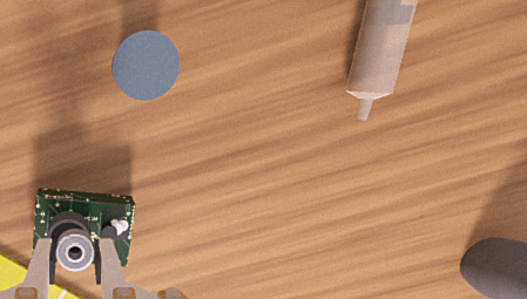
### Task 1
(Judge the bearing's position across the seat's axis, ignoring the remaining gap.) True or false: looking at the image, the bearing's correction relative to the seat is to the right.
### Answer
False

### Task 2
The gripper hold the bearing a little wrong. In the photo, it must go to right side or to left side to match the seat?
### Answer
Left side

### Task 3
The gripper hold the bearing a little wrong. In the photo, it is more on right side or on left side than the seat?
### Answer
Right side

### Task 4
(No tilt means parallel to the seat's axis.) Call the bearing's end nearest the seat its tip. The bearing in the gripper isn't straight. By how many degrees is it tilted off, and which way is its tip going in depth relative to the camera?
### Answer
7°, tip away from the camera

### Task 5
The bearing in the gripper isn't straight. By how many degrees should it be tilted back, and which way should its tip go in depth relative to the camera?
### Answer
7°, tip toward the camera

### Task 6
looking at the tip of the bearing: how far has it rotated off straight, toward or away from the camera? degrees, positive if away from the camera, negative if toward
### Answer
+7°
